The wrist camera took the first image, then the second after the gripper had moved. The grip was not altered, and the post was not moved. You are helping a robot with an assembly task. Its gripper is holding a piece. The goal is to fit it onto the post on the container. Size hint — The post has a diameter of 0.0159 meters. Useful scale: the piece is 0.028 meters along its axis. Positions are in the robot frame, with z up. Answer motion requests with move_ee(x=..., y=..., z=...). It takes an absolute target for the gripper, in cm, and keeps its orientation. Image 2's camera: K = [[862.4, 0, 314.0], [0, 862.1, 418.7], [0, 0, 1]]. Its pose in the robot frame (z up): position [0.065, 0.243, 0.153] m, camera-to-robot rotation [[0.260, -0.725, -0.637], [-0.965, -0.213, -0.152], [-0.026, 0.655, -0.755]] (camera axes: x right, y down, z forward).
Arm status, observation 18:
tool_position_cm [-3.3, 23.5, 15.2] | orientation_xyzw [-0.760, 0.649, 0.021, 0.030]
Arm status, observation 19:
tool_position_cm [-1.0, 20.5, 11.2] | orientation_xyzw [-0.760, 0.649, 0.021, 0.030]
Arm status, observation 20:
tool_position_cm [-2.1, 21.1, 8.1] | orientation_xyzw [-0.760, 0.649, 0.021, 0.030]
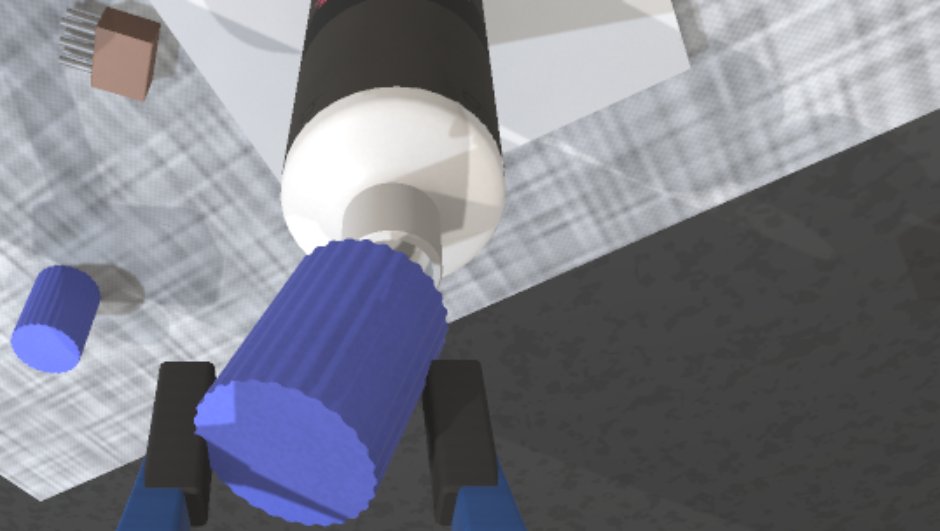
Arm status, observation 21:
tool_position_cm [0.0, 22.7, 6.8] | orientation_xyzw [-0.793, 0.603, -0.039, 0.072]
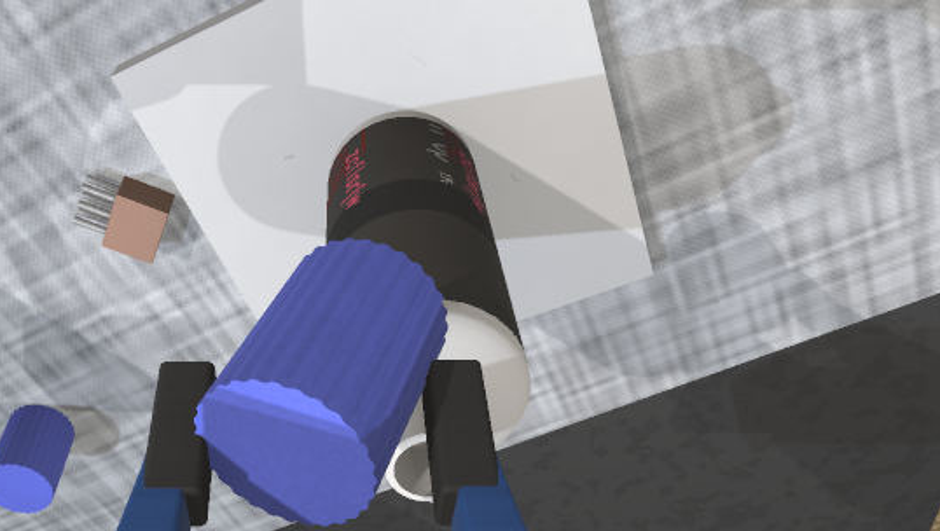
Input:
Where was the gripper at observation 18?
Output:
[-3.3, 23.5, 15.2]

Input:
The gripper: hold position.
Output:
move_ee(x=0.0, y=22.7, z=6.8)

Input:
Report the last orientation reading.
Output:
[-0.793, 0.603, -0.039, 0.072]
